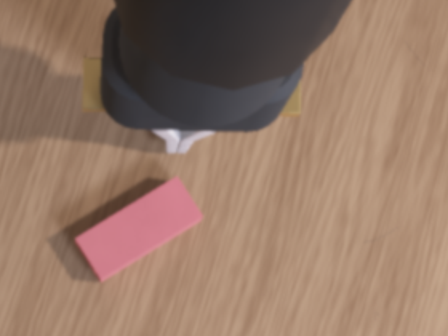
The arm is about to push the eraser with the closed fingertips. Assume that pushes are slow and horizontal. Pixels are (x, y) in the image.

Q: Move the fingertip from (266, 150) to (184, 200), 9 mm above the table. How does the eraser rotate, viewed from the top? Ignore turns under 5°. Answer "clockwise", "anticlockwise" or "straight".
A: straight
